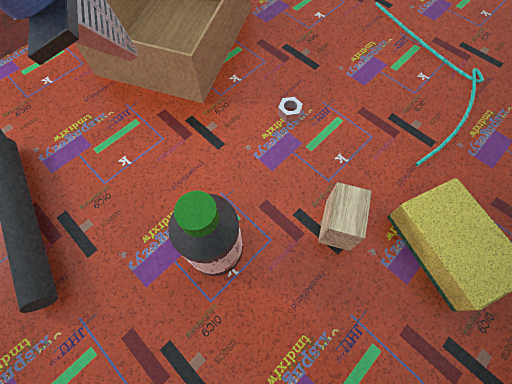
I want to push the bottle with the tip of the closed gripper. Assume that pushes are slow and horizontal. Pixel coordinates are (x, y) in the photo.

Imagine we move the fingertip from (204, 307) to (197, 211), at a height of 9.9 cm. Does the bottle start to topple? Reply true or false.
true
